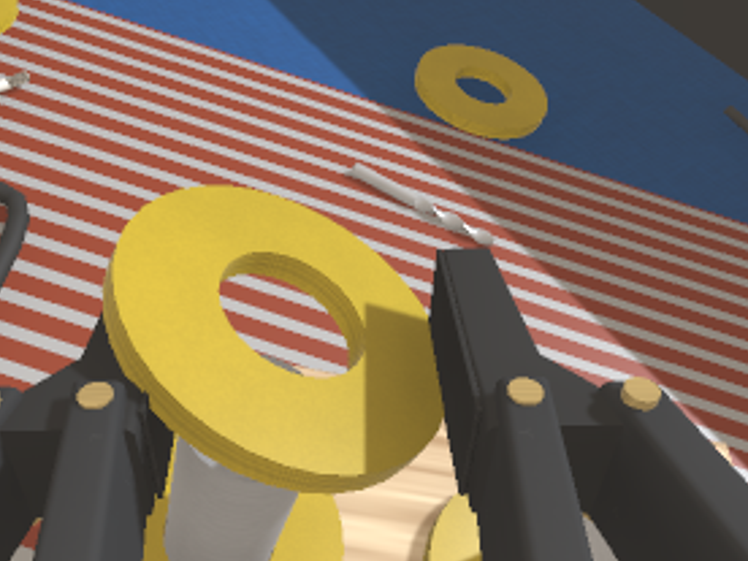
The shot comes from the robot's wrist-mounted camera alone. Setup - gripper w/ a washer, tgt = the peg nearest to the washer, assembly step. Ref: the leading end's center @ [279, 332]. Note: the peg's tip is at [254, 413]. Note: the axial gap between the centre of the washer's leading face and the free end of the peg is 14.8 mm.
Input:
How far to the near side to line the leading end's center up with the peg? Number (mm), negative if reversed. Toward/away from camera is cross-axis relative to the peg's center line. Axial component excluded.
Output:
7.6
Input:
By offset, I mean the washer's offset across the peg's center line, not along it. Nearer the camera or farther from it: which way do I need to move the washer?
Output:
Nearer the camera.
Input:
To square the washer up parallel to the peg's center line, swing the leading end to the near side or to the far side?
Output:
Far side
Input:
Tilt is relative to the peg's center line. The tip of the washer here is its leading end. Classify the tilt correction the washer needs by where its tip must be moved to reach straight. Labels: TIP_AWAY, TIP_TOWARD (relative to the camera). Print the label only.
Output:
TIP_AWAY
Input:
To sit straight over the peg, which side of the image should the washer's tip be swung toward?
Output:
Right
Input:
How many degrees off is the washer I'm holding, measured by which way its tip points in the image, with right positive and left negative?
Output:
-14°
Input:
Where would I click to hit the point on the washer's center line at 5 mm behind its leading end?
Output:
[292, 313]
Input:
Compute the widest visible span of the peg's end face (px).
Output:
146 px
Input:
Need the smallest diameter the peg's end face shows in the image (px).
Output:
127 px
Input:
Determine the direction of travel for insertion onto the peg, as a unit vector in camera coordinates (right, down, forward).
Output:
[-0.20, 0.61, 0.77]
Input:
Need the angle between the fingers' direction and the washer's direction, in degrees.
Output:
86°
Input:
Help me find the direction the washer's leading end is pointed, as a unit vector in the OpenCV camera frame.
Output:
[-0.45, 0.64, 0.62]
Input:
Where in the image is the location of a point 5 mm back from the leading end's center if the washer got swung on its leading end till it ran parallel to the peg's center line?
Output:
[284, 314]
